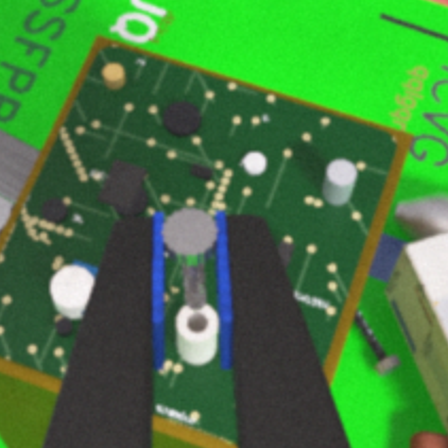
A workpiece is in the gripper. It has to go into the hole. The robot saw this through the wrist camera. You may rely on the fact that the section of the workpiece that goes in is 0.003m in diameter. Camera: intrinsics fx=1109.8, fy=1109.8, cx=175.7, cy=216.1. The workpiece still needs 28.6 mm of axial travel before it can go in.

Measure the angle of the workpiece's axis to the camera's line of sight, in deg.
27°
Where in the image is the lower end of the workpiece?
[196, 302]
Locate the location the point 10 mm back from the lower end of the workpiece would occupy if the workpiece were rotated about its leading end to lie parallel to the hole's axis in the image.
[196, 276]
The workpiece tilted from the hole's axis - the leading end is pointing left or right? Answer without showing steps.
Right
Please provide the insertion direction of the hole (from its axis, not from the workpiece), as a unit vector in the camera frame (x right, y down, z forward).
[0.01, 0.42, 0.91]
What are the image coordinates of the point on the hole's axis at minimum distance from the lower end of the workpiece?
[198, 256]
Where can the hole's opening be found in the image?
[197, 321]
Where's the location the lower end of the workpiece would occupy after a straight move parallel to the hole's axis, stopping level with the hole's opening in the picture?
[195, 362]
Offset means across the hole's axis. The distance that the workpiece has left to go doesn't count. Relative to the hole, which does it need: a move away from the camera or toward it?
away
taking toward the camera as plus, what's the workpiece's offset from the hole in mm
+7.1 mm
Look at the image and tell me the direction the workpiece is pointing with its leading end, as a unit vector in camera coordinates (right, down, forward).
[0.06, 0.52, 0.85]
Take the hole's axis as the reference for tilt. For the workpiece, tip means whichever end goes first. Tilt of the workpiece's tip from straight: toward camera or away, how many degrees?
Toward, 7°
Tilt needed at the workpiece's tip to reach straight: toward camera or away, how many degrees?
Away, 7°
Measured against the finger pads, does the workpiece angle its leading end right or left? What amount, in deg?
Right, 2°
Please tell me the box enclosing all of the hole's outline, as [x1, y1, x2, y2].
[186, 311, 208, 332]
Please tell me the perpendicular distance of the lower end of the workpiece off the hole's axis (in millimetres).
7.1 mm
